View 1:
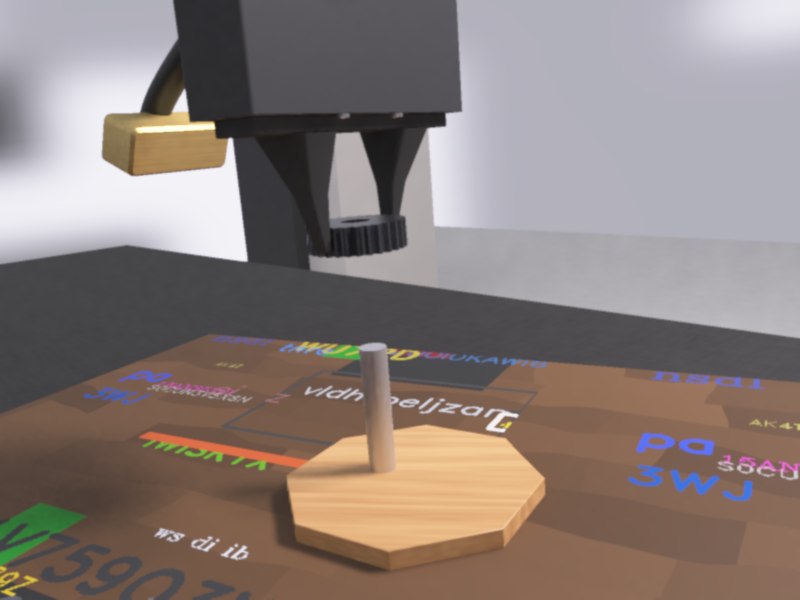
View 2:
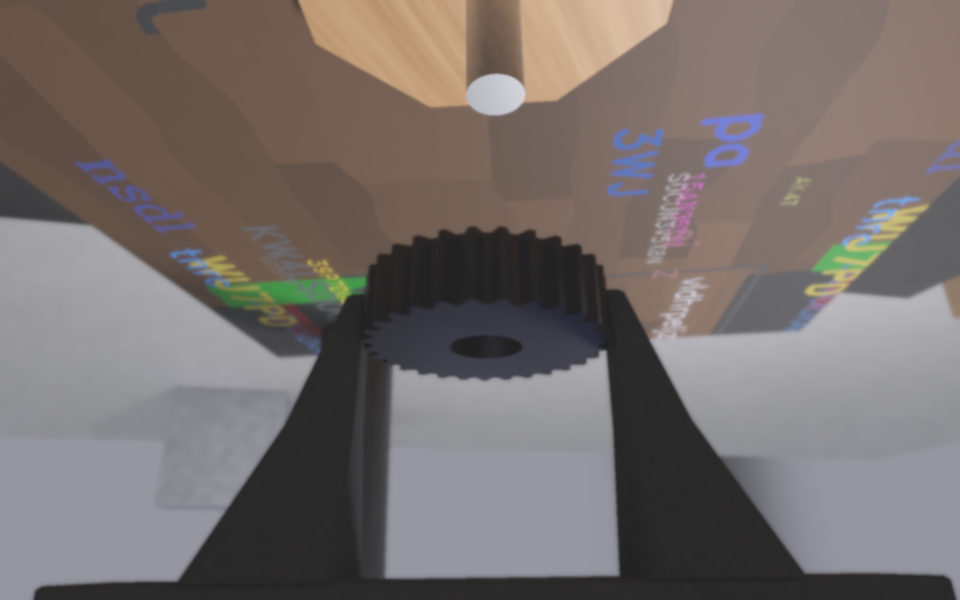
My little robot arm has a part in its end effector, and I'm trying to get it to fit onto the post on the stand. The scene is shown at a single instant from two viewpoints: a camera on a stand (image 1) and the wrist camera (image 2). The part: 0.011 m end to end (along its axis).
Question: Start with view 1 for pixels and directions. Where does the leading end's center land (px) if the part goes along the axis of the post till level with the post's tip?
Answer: [366, 348]
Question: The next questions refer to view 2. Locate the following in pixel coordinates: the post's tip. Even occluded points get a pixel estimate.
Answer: [495, 95]
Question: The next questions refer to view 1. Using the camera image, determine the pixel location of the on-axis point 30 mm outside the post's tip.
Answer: [366, 277]
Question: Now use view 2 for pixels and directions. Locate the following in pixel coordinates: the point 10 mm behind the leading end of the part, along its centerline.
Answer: [485, 340]
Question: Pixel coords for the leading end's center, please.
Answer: [485, 284]
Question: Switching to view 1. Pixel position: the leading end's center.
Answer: [357, 248]
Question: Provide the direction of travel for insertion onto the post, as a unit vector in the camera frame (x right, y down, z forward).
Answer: [0.08, 0.97, 0.23]
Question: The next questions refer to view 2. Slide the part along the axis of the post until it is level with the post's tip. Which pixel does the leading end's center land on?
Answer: [482, 91]
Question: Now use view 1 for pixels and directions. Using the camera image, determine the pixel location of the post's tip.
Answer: [372, 347]
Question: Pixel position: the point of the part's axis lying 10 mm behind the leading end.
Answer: [355, 224]
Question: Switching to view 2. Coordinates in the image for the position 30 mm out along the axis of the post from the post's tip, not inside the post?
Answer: [499, 226]
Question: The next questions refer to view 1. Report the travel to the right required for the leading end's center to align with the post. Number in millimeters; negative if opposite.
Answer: 2.5
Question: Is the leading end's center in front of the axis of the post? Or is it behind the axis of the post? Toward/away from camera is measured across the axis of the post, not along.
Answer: in front
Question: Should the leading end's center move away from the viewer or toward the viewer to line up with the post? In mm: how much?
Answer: away, 1.3 mm
